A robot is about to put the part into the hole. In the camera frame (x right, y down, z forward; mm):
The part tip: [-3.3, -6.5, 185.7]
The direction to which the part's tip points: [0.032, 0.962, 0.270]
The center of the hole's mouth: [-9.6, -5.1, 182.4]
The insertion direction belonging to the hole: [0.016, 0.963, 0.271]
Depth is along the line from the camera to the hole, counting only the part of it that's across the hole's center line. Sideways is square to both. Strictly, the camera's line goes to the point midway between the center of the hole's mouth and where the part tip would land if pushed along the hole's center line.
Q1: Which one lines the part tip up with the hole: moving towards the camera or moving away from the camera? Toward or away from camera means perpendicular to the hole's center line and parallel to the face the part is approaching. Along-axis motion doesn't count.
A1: Towards

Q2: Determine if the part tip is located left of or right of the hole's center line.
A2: Right

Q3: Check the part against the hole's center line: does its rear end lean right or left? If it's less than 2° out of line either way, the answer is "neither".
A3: neither
